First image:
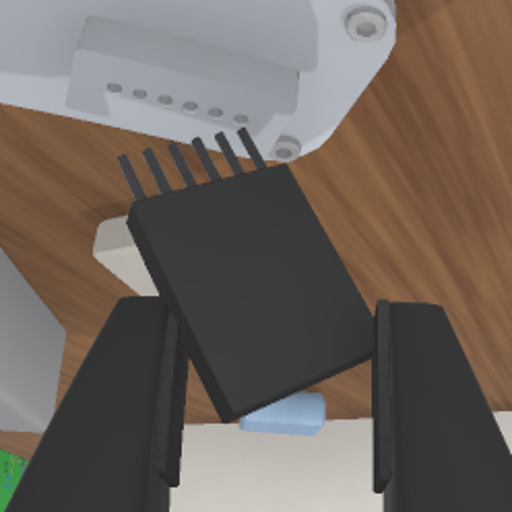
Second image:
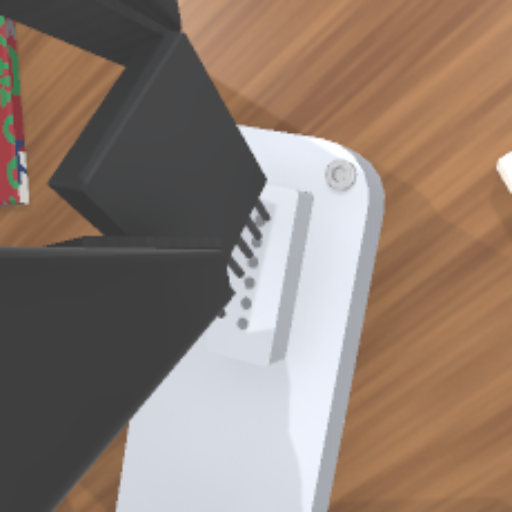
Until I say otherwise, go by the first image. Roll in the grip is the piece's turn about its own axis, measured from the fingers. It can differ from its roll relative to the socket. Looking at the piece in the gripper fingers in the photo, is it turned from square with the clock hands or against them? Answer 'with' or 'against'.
with
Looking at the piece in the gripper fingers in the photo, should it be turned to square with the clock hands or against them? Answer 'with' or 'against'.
against
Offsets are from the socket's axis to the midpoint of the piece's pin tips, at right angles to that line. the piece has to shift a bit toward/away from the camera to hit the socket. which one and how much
toward, 2 mm
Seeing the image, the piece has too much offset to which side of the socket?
The right
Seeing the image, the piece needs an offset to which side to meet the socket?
The left
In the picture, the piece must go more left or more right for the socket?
More left
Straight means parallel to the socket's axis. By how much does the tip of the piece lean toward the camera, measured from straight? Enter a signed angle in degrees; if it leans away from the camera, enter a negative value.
2°
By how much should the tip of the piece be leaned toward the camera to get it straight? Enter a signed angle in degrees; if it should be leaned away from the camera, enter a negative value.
-2°
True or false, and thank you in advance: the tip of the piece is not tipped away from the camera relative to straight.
True
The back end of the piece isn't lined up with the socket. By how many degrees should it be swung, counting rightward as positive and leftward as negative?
-31°
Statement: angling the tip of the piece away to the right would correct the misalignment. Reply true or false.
true
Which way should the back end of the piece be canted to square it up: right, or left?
It should be canted left.
